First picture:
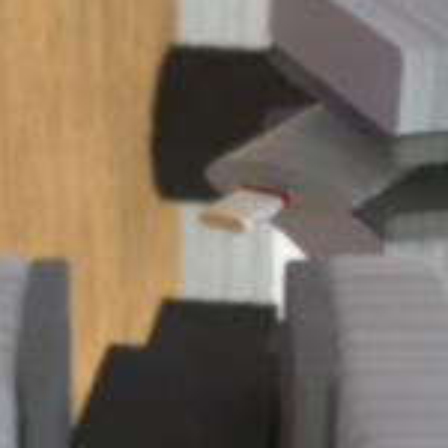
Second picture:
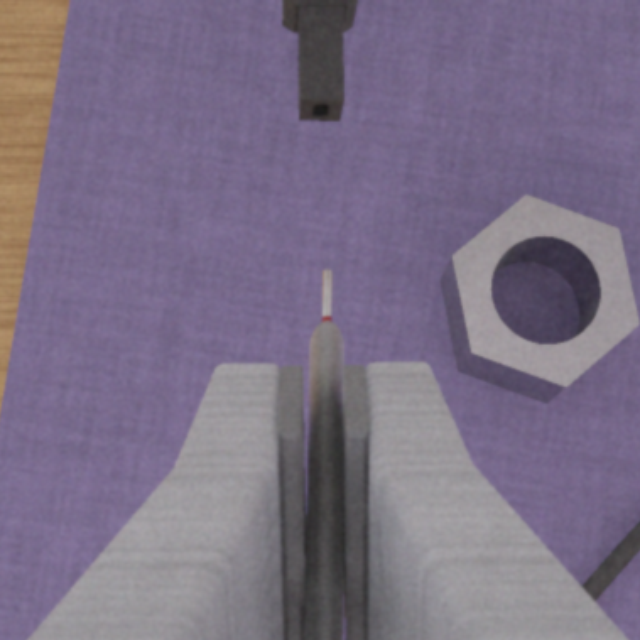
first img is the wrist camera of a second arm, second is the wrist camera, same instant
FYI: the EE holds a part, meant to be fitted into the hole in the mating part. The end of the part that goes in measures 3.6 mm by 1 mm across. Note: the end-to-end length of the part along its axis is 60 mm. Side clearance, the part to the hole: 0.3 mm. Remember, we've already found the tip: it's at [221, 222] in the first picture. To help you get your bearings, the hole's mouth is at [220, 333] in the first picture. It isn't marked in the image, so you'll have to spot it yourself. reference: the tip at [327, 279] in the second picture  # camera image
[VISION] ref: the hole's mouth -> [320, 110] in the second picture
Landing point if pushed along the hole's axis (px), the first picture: [186, 323]

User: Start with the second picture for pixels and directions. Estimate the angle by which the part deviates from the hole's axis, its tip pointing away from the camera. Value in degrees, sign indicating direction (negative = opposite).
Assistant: 22

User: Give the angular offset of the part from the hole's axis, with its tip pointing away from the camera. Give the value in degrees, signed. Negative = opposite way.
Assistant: 22
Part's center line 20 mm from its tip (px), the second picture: [325, 466]
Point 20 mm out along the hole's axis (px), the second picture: [323, 317]
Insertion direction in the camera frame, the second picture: [-0.01, -1.00, 0.03]

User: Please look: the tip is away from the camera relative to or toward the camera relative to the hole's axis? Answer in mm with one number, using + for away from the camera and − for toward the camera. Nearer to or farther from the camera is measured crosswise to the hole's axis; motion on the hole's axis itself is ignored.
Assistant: 2.0

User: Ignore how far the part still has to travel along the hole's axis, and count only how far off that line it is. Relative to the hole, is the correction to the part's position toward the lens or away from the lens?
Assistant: Toward the lens

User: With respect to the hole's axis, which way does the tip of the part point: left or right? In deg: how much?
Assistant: 1° right

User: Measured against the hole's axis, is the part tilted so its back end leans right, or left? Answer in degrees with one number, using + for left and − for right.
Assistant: 1
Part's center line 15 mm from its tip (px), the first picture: [325, 159]
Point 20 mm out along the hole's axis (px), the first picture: [258, 209]

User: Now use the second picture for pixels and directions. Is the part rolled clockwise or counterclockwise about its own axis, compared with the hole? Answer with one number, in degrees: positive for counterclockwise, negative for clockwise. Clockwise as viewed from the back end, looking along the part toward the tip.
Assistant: 2
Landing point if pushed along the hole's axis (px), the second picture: [325, 116]
